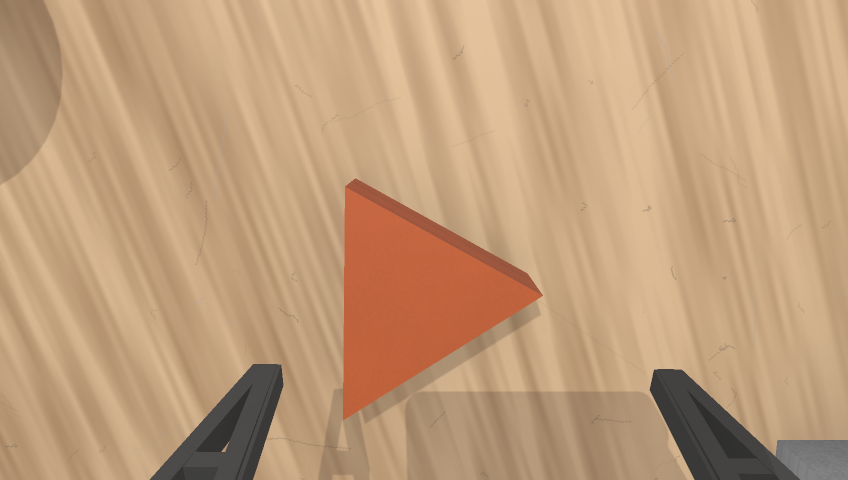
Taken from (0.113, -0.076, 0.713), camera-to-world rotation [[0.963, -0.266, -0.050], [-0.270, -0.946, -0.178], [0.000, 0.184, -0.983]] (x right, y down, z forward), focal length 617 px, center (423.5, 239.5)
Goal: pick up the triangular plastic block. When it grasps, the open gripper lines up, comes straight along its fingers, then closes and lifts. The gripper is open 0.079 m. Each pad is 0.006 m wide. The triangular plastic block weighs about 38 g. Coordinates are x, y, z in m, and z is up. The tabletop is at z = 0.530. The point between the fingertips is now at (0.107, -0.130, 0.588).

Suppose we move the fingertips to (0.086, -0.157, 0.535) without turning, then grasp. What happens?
The fingers miss it, and close on air.
